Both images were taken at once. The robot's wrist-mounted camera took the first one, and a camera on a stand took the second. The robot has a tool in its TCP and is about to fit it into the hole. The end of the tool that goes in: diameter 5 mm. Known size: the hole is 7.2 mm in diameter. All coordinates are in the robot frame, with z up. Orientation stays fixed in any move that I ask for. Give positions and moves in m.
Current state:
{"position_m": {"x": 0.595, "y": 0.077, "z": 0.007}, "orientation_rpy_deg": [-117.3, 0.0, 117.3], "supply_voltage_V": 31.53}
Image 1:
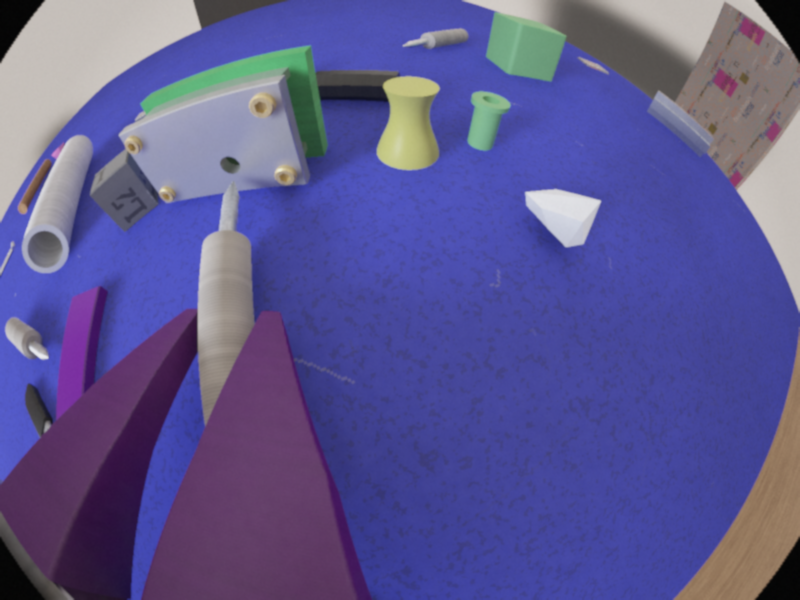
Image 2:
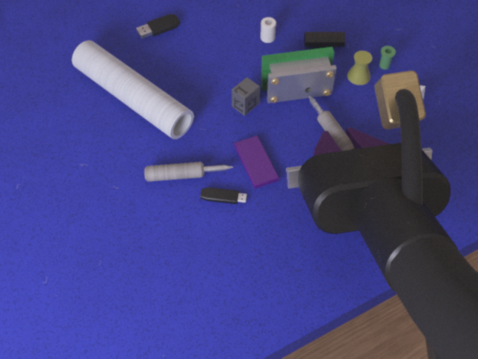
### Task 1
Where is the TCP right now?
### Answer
{"x": 0.595, "y": 0.077, "z": 0.007}
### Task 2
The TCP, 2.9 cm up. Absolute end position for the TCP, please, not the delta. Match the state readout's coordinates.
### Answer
{"x": 0.595, "y": 0.077, "z": 0.036}
